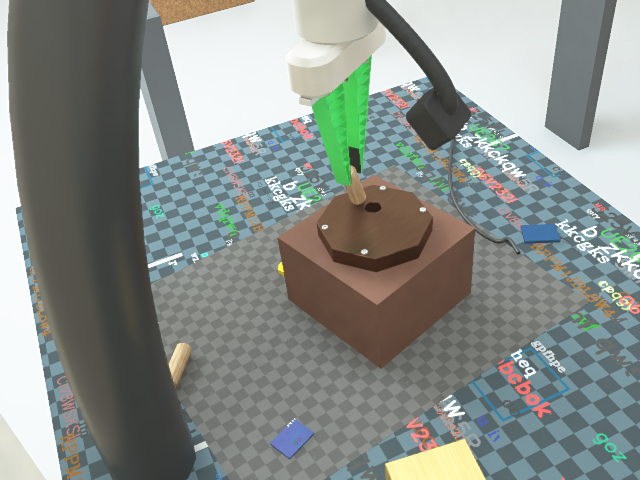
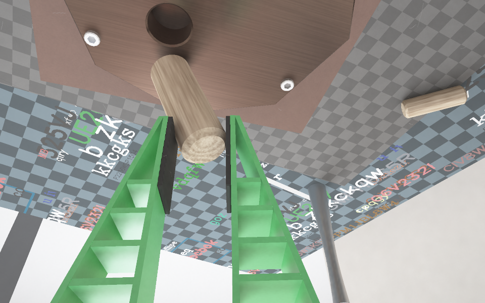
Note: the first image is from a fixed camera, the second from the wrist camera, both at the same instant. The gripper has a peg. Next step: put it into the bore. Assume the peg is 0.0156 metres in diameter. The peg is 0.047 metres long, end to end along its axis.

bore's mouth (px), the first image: (373, 207)
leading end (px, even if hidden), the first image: (358, 198)
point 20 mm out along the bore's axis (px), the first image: (372, 190)
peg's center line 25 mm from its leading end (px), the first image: (352, 184)
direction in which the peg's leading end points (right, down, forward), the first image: [0.27, 0.49, 0.83]
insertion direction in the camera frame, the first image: [0.10, 0.75, 0.66]
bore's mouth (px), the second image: (169, 26)
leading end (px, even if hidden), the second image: (169, 70)
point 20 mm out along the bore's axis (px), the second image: (162, 56)
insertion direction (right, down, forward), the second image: [-0.03, -0.74, 0.67]
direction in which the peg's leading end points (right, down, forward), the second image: [-0.38, -0.68, 0.62]
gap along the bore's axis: 4 mm
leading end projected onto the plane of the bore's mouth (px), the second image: (170, 64)
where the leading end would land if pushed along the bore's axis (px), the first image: (358, 201)
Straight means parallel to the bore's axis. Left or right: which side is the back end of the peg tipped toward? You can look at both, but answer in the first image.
Left
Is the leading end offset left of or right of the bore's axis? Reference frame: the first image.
left
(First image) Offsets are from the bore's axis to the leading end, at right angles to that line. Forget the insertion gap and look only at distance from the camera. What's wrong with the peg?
Too far from the camera.
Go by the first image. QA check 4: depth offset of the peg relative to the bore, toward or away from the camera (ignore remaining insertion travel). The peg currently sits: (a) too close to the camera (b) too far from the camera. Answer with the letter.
b
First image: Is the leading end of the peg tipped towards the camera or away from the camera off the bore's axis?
away
